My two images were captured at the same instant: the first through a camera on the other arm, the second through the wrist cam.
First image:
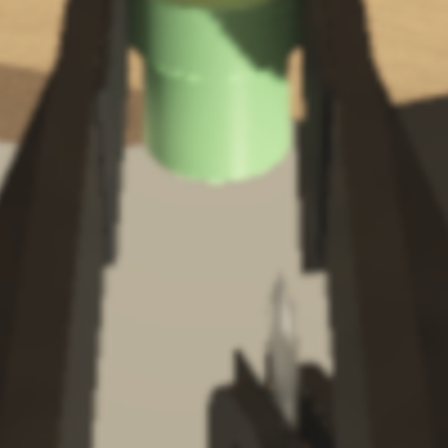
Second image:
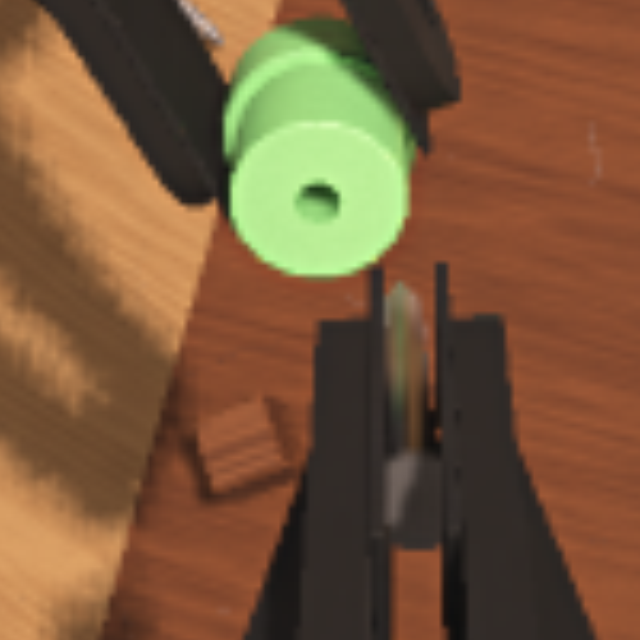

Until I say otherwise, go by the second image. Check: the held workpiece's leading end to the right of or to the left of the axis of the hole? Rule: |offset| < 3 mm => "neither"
Right
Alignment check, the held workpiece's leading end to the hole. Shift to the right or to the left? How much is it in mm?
Left, 7.7 mm
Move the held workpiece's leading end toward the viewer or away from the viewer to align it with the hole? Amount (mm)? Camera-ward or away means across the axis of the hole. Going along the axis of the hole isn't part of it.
Away, 2.4 mm
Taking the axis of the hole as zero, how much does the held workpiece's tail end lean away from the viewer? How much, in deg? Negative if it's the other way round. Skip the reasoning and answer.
-5
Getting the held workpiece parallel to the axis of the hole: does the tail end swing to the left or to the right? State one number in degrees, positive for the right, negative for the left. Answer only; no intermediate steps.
-1
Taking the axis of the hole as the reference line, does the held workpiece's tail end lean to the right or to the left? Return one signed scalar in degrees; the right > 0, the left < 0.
1
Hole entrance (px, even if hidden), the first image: [216, 142]
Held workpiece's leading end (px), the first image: [279, 272]
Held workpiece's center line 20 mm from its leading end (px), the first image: [285, 393]
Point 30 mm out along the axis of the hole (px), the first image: [218, 331]
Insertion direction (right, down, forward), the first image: [-0.01, -0.89, -0.45]
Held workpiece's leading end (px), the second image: [398, 284]
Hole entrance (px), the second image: [318, 202]
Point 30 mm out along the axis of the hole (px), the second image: [312, 360]
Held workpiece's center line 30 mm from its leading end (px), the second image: [413, 441]
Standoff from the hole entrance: 20.9 mm
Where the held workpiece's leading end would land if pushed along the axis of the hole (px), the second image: [395, 181]
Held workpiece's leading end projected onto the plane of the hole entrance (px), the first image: [281, 137]
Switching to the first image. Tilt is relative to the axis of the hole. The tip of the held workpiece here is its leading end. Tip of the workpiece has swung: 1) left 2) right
1
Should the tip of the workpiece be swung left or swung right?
It should be swung right.
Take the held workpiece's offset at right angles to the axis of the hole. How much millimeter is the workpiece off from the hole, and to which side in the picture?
8.0 mm to the right
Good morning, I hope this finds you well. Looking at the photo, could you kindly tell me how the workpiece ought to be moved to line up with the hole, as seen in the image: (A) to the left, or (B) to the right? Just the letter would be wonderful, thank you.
A
